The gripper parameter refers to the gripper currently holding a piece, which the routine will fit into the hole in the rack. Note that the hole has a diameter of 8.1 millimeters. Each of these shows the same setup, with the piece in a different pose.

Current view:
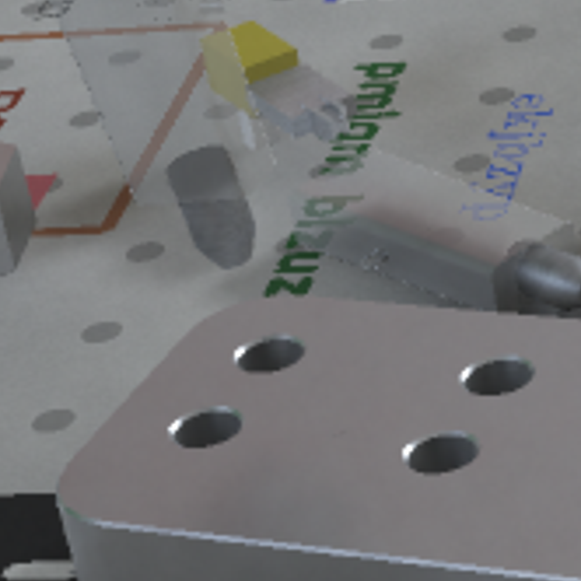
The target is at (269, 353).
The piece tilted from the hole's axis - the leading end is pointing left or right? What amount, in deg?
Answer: 8° right
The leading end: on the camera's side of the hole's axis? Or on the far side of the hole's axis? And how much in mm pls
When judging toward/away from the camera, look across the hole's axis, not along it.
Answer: 4.7 mm to the camera's side
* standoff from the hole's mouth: 16.3 mm

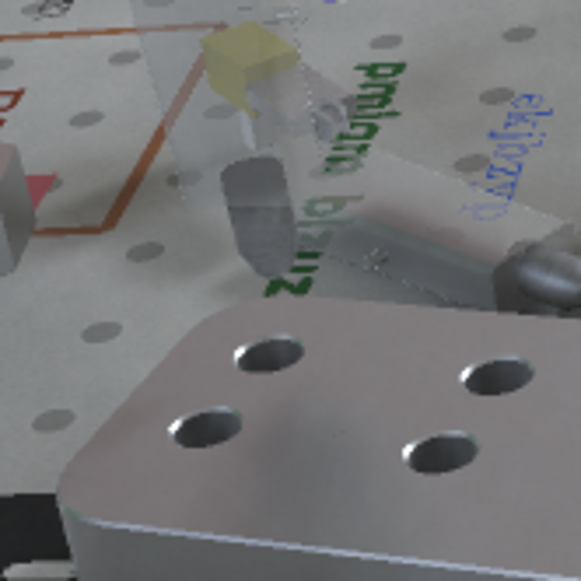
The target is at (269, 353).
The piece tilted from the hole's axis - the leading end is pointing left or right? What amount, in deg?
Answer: 2° right
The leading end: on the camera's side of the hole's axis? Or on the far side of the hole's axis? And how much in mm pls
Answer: 1.2 mm to the far side
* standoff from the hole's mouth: 10.6 mm

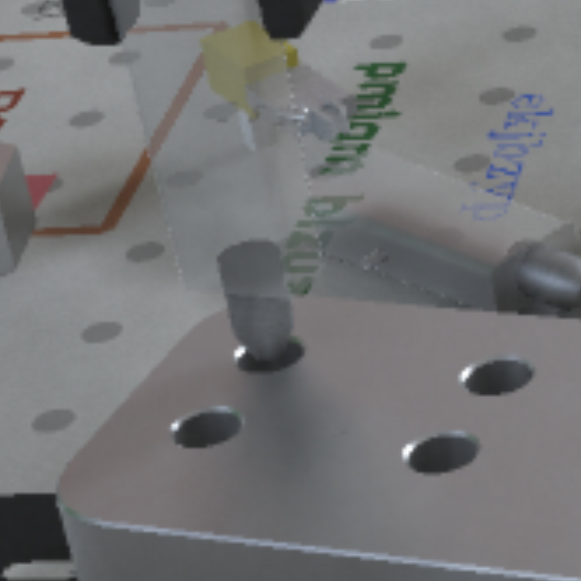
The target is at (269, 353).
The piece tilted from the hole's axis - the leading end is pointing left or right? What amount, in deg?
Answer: 0°
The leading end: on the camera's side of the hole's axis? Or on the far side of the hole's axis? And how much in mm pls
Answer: 0.0 mm
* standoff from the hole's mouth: 0.5 mm

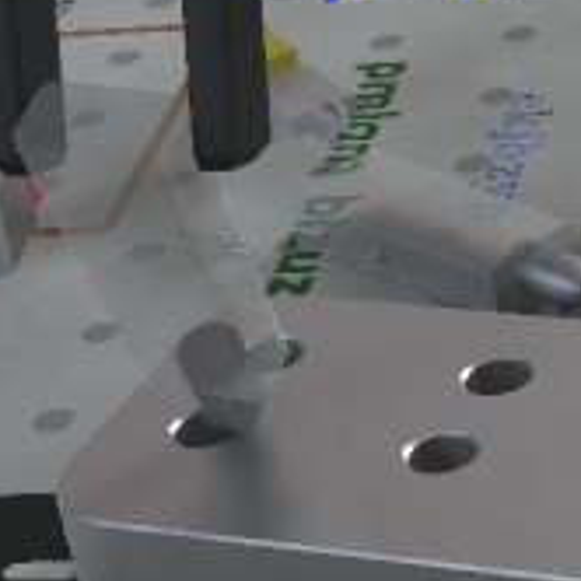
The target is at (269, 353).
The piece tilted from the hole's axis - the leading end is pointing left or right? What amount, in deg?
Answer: 8° right
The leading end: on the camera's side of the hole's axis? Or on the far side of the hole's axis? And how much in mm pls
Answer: 15.2 mm to the camera's side
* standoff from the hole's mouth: 0.9 mm

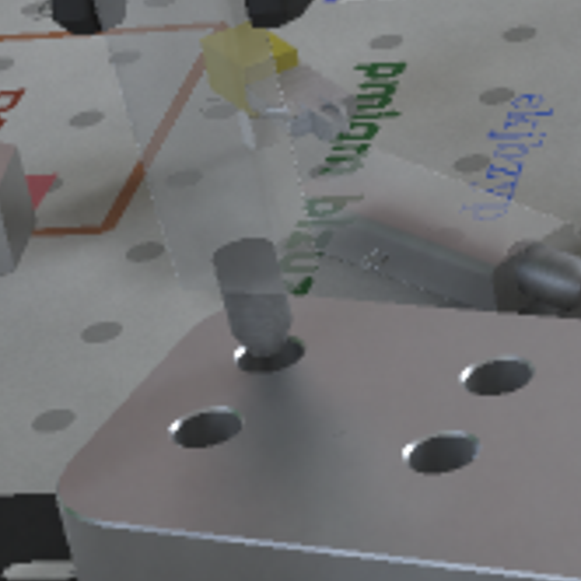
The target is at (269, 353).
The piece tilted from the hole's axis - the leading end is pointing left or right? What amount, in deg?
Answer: 2° right
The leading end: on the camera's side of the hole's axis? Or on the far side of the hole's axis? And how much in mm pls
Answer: 0.2 mm to the camera's side
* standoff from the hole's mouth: 0.9 mm

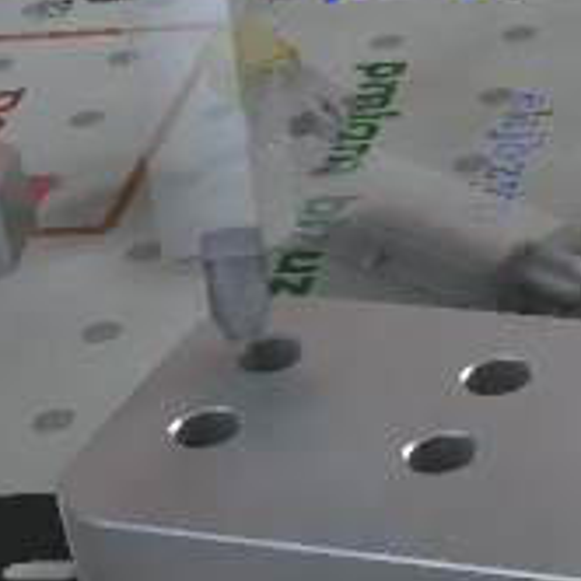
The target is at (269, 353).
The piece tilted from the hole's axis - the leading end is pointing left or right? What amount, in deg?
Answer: 4° left
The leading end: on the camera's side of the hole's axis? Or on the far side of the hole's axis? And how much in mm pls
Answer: 2.8 mm to the far side
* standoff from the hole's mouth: 1.3 mm

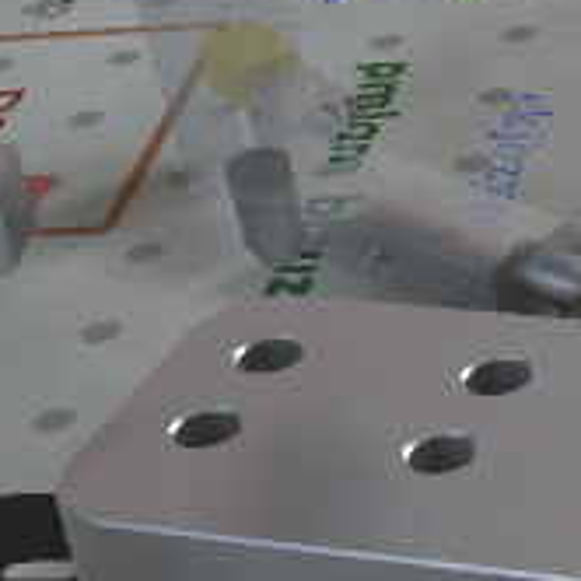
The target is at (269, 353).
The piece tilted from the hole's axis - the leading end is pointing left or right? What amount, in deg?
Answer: 2° right
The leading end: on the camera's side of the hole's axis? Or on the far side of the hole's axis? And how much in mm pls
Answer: 0.5 mm to the far side
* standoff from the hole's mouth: 12.1 mm

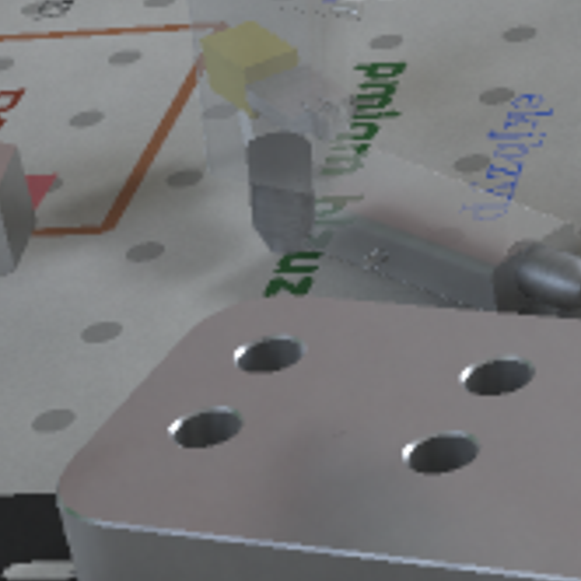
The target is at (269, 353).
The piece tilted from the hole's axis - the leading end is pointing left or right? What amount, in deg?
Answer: 6° left
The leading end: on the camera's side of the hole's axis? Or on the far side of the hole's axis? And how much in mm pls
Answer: 1.6 mm to the camera's side
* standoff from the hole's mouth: 15.0 mm
